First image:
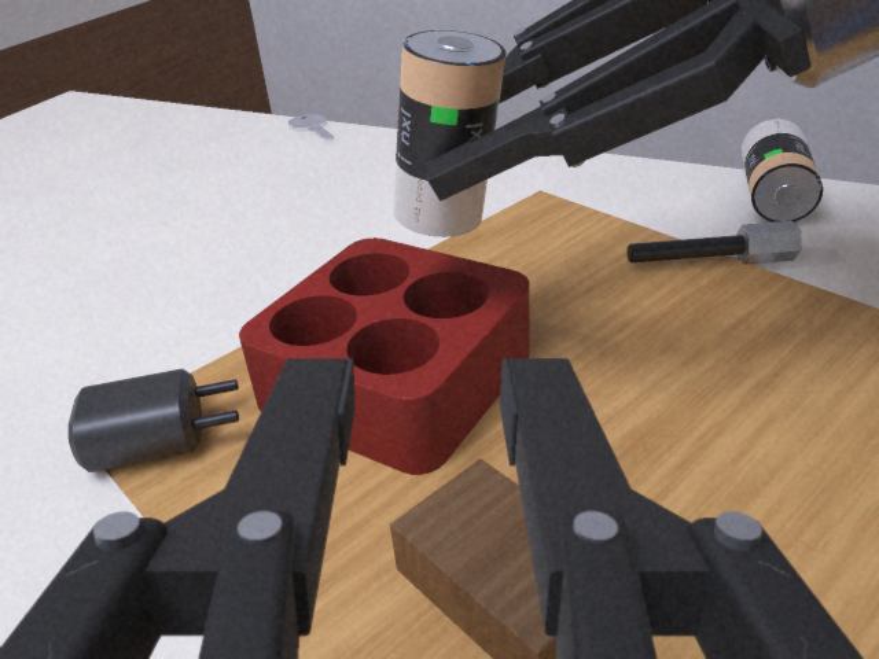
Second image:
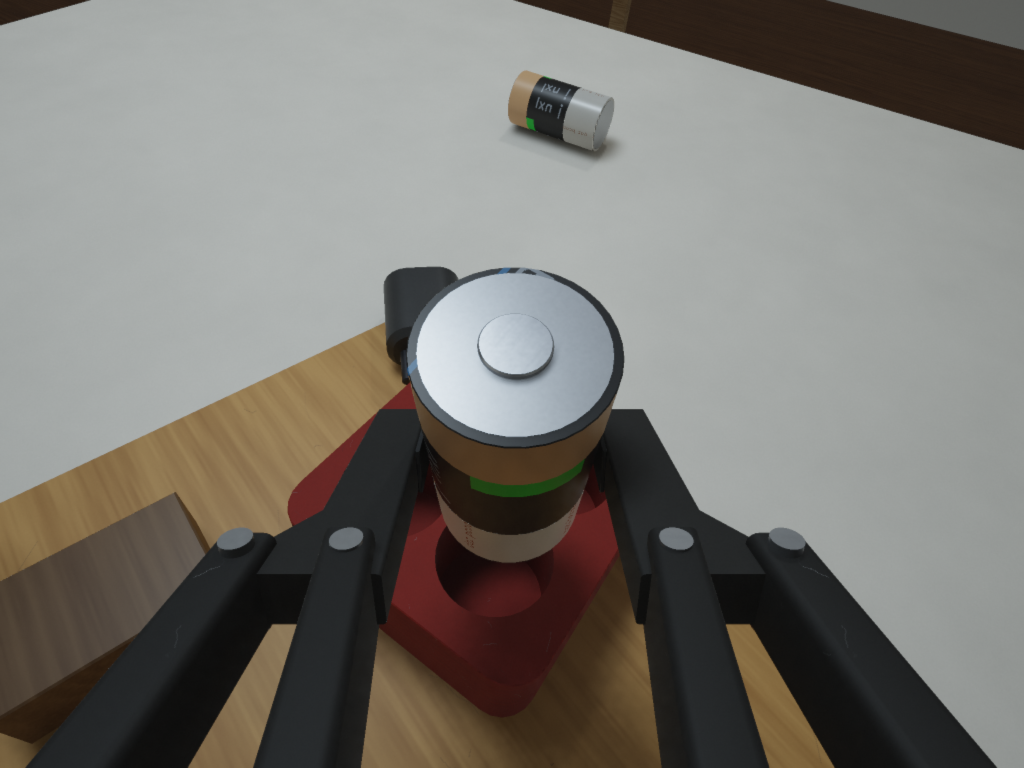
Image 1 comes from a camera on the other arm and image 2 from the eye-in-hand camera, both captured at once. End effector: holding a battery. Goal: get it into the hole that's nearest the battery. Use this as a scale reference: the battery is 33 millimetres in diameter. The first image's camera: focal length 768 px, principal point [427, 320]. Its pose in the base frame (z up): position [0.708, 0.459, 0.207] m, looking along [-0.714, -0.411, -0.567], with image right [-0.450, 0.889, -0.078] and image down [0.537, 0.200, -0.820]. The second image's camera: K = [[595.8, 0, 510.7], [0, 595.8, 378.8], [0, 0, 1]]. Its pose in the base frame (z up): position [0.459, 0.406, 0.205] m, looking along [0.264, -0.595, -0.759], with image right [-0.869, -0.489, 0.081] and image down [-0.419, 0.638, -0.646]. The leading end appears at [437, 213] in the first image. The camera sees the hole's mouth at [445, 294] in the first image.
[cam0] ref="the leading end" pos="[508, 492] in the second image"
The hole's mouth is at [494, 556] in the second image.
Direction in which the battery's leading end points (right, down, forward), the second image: [-0.02, 0.52, 0.85]
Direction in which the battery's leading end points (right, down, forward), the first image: [-0.08, 0.79, 0.61]
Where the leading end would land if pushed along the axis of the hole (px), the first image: [443, 292]
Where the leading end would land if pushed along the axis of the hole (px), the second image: [499, 553]
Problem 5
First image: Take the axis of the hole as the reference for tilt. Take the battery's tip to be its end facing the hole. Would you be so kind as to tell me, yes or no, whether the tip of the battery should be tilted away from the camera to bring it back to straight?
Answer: No
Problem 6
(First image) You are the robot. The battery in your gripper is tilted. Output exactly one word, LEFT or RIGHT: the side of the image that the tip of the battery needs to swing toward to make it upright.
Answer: RIGHT
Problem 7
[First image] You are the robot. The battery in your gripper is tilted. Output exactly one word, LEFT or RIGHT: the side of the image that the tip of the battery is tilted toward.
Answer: LEFT
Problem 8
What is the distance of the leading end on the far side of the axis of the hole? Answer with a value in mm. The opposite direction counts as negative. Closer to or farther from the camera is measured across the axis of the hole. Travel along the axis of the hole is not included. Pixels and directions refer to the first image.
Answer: +1.3
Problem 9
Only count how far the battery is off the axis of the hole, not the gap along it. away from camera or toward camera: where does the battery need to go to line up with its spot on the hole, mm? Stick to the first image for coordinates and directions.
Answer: toward camera, 1.3 mm
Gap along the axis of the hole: 34.3 mm
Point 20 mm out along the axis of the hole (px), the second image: [499, 523]
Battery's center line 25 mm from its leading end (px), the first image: [443, 150]
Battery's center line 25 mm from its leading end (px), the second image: [511, 448]
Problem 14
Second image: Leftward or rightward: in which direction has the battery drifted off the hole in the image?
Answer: Rightward
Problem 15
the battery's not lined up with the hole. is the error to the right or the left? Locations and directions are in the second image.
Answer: to the right
